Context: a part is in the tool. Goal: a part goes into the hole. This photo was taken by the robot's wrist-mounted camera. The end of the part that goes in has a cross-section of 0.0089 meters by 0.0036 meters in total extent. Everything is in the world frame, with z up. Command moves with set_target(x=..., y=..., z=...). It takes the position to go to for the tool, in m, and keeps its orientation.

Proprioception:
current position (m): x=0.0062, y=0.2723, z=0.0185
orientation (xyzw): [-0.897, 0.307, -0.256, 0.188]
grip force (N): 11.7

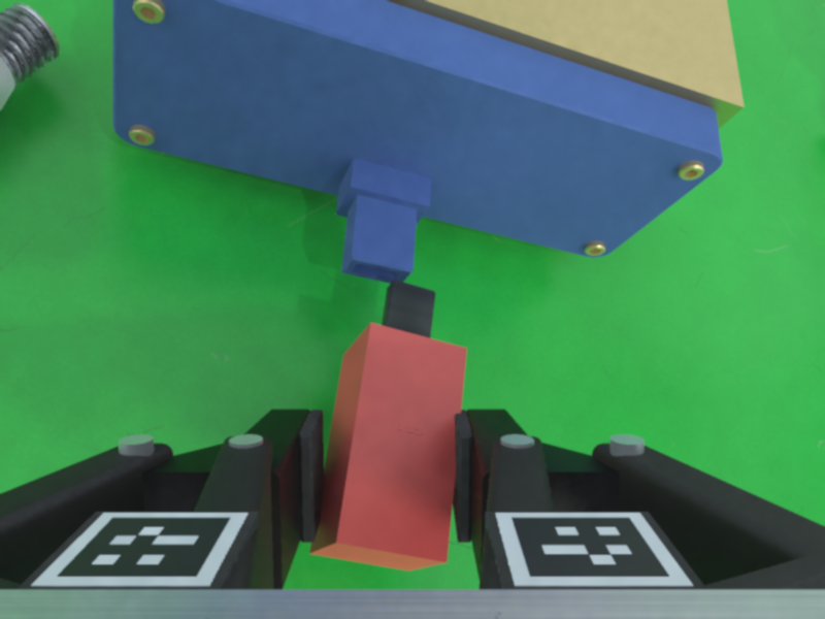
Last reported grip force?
11.7 N
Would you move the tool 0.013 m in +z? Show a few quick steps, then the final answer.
Now at x=0.0062, y=0.2723, z=0.0185
Move by x=0.0000, y=0.0000, z=0.0130
x: 0.0062 + 0.0000 = 0.0062
y: 0.2723 + 0.0000 = 0.2723
z: 0.0185 + 0.0130 = 0.0315
Answer: set_target(x=0.0062, y=0.2723, z=0.0315)
